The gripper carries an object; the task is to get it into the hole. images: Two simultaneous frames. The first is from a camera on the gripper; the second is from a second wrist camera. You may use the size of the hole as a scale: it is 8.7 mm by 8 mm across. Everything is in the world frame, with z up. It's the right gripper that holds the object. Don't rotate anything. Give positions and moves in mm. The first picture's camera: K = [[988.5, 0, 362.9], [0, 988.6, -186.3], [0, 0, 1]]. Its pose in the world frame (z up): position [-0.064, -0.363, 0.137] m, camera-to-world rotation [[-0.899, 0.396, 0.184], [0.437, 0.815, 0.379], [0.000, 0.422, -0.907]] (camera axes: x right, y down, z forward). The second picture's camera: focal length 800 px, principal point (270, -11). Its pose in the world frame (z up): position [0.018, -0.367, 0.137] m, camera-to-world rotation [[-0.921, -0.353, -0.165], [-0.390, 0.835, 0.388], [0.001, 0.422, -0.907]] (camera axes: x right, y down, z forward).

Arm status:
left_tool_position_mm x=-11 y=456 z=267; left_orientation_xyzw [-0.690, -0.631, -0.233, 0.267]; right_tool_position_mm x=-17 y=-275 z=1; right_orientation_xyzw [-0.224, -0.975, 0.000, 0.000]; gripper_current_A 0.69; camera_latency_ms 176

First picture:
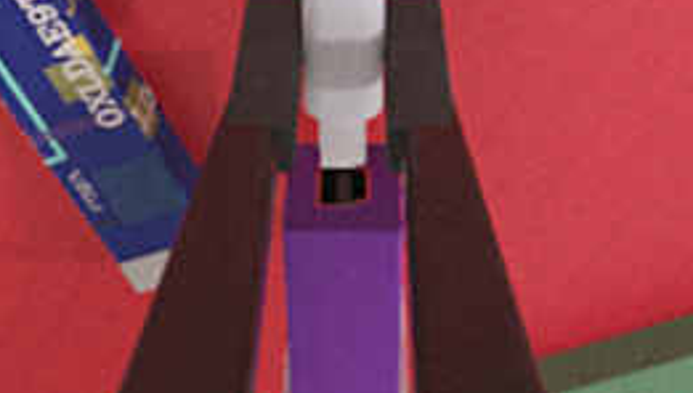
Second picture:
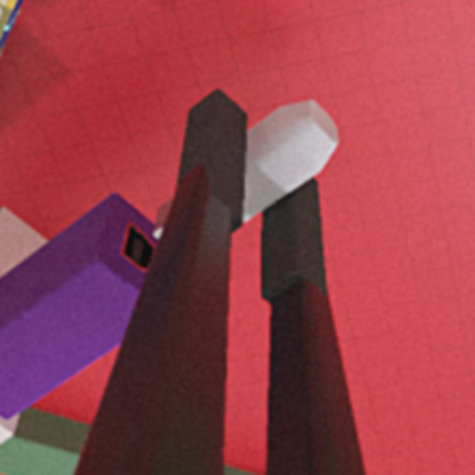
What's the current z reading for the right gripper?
1

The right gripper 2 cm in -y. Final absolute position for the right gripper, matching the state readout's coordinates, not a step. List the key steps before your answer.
Now at x=-17 y=-275 z=1
Move by x=0 y=-20 z=0
x: -17 + 0 = -17
y: -275 - 20 = -295
z: 1 + 0 = 1
So: x=-17 y=-295 z=1
